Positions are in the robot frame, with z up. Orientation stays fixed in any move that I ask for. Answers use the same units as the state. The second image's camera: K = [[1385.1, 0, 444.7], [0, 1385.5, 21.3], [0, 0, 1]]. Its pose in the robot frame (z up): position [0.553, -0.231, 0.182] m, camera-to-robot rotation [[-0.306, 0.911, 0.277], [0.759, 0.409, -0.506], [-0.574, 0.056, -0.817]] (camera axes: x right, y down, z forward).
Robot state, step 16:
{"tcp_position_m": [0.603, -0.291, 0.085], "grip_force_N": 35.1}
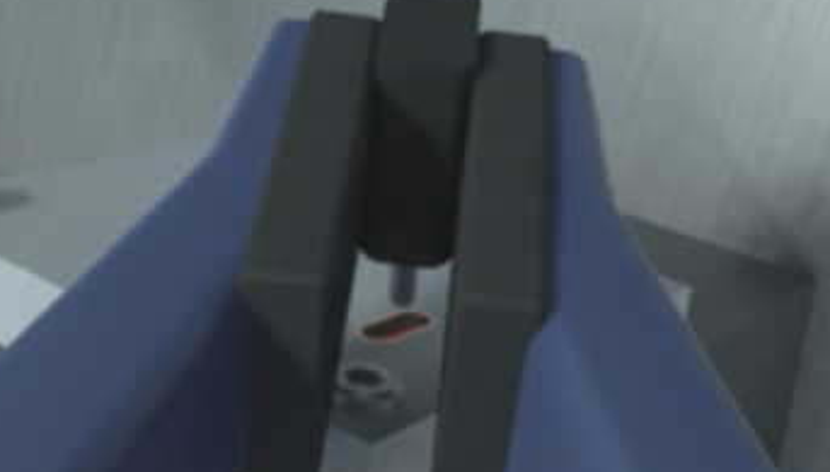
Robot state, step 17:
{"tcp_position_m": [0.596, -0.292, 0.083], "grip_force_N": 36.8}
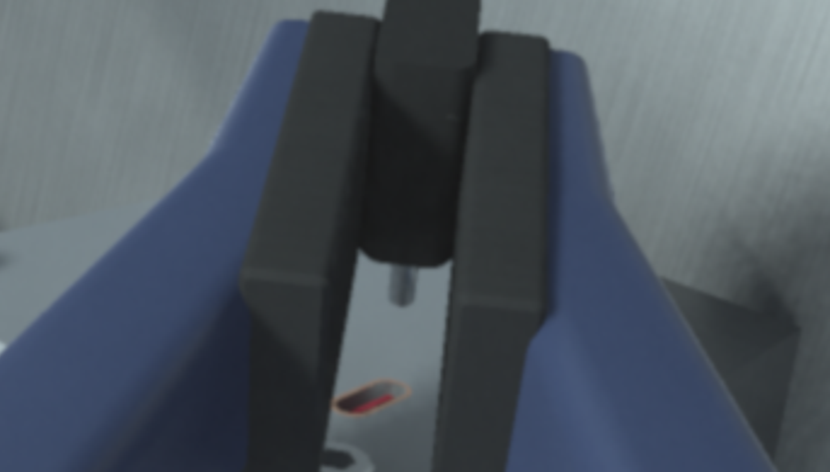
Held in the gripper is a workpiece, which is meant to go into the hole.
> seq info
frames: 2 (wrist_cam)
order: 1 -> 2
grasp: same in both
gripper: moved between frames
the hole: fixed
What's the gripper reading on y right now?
-0.292 m
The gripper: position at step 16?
[0.603, -0.291, 0.085]
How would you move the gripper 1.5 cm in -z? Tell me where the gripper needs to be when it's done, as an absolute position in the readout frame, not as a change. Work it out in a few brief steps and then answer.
Now at [0.596, -0.292, 0.083]
Move by [0.000, 0.000, -0.015]
x: 0.596 + 0.000 = 0.596
y: -0.292 + 0.000 = -0.292
z: 0.083 - 0.015 = 0.068
Answer: [0.596, -0.292, 0.068]
